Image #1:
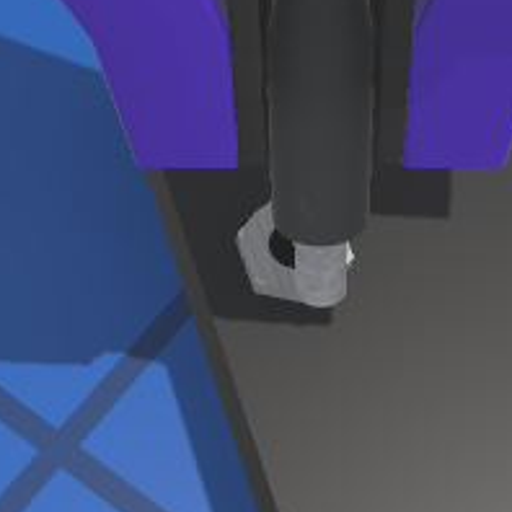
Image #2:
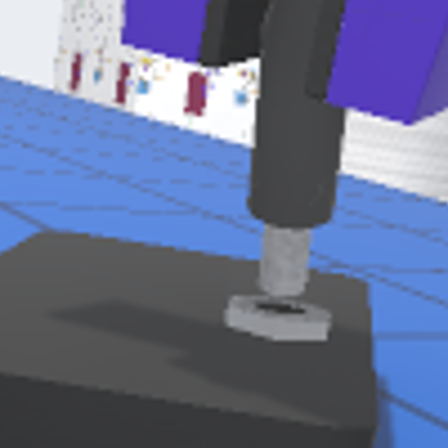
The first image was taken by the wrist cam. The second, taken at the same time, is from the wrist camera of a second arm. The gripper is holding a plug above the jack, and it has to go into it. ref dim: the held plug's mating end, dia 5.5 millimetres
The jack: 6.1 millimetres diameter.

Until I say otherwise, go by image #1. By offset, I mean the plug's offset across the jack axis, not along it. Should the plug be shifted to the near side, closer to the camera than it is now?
No

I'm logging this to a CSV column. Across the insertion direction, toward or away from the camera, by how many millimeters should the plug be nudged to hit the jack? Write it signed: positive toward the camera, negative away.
-5.9

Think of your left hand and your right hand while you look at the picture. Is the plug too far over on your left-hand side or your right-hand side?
It's too far over on the right-hand side.

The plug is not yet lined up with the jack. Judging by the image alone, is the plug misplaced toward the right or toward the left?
Toward the right

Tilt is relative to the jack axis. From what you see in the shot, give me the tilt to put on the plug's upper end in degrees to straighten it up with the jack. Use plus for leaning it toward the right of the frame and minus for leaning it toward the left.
9°

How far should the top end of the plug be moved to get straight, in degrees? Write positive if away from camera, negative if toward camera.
-20°

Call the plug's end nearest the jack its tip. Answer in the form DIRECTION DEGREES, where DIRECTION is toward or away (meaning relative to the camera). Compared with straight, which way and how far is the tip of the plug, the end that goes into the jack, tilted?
toward 20
